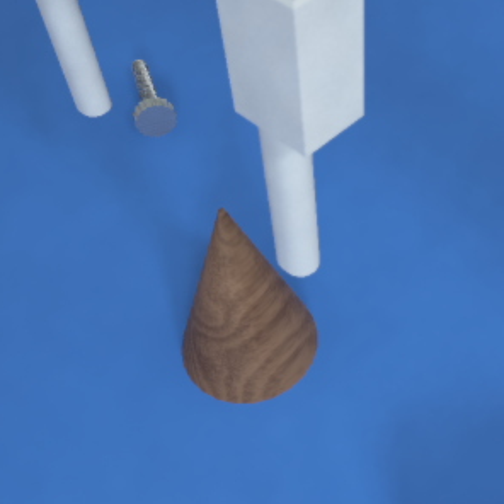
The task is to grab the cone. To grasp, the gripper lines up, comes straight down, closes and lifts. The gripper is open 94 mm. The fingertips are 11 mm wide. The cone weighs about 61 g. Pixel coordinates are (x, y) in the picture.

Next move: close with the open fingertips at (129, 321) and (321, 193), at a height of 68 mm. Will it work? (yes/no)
yes
